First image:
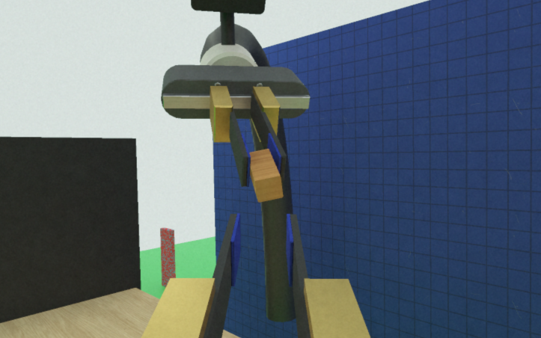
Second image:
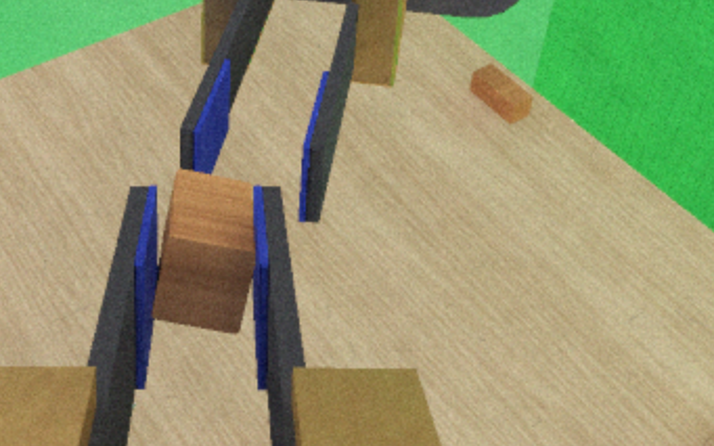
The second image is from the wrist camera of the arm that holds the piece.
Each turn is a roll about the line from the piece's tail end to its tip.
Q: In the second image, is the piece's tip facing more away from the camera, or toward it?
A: away

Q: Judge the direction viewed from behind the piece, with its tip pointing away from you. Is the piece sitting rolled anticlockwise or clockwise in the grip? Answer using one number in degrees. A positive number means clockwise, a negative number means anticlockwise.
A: 11.4

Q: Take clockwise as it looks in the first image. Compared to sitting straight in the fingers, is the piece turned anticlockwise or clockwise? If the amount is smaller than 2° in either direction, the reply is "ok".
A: anticlockwise
